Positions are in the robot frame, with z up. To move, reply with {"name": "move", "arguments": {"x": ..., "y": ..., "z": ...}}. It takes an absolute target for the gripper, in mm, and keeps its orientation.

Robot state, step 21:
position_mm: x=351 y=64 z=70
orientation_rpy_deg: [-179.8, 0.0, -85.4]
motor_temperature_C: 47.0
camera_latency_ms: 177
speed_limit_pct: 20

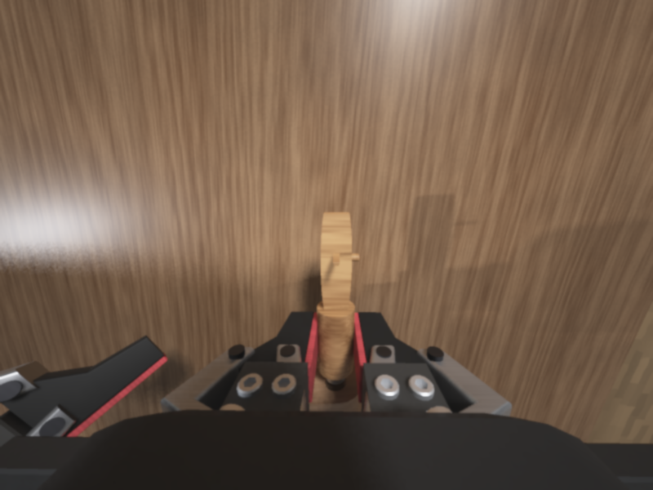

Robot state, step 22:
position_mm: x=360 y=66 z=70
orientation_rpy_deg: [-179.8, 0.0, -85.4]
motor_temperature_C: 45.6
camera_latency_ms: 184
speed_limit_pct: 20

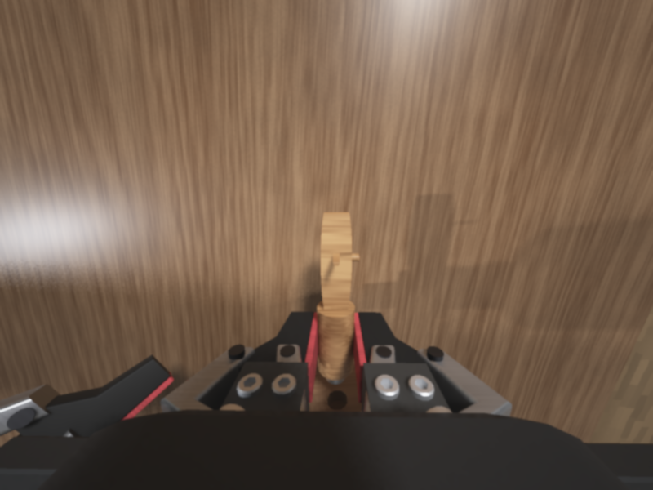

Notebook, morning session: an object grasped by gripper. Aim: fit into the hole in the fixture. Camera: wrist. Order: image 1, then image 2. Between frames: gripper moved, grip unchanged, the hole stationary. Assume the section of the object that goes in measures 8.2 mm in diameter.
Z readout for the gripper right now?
70
